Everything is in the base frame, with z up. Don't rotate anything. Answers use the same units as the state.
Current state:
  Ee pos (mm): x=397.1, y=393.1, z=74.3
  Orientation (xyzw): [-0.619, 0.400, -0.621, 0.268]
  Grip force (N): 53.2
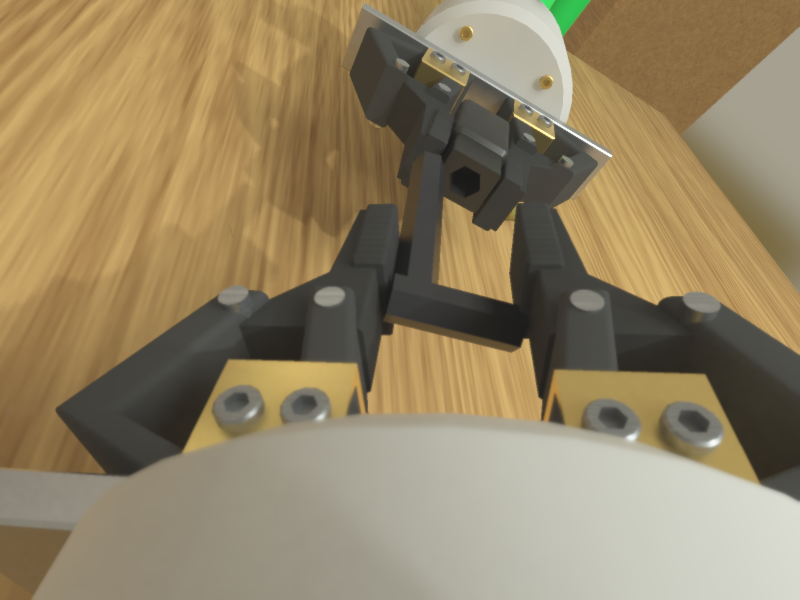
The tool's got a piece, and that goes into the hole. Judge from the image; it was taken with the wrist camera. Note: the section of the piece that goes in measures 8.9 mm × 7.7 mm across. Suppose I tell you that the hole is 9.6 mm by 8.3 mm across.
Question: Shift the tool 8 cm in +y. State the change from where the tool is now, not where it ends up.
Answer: x=0.0, y=80.0, z=0.0
